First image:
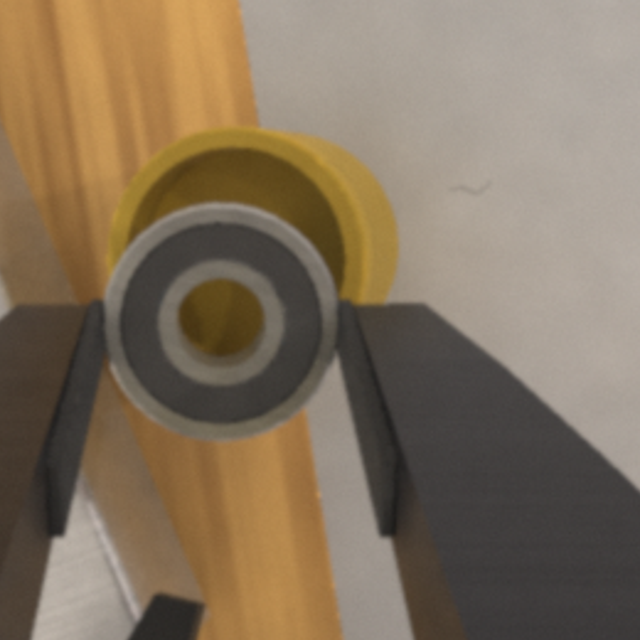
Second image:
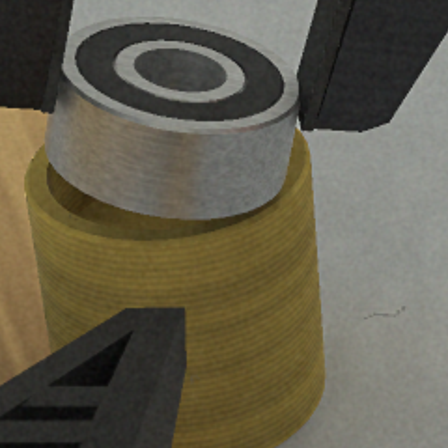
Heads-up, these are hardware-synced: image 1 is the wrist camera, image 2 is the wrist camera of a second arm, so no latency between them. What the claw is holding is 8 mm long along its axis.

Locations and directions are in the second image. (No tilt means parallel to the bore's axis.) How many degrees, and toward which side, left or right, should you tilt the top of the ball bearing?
14 degrees, left

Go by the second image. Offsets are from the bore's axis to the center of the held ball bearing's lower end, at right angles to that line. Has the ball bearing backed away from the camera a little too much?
No
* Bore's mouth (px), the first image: (233, 260)
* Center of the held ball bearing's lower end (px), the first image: (220, 314)
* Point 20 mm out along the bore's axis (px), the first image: (175, 275)
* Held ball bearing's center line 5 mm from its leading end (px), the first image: (220, 319)
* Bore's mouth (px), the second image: (167, 161)
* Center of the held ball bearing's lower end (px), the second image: (166, 154)
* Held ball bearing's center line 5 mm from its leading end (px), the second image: (175, 103)
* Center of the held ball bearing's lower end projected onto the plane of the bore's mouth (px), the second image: (170, 190)
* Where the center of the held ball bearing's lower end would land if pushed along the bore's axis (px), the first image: (230, 310)
